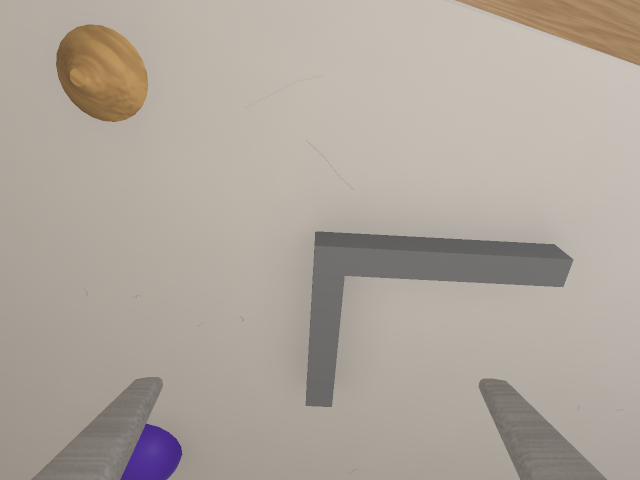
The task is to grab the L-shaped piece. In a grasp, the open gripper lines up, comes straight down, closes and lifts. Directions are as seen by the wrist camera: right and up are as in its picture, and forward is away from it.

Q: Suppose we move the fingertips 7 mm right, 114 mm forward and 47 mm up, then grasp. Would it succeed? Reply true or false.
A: false

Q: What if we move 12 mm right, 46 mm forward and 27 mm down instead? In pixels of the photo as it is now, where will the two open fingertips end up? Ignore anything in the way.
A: (235, 407) and (463, 408)

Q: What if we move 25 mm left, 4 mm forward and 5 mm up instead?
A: (88, 363) and (395, 365)

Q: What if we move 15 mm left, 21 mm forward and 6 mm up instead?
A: (145, 342) and (412, 343)
